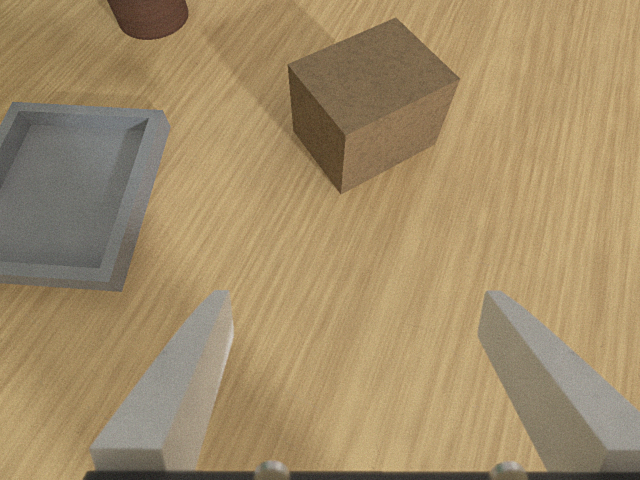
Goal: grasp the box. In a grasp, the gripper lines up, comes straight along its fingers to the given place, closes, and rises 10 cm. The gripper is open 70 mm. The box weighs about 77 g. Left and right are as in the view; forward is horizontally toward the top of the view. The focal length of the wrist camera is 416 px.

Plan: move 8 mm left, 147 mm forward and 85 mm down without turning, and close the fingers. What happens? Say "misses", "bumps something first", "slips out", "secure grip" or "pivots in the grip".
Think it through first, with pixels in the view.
Open fingertips: [267, 119] and [380, 120]
Their height above the table: 39 mm
Way in: a finger hits the box at [387, 114].
Answer: bumps something first
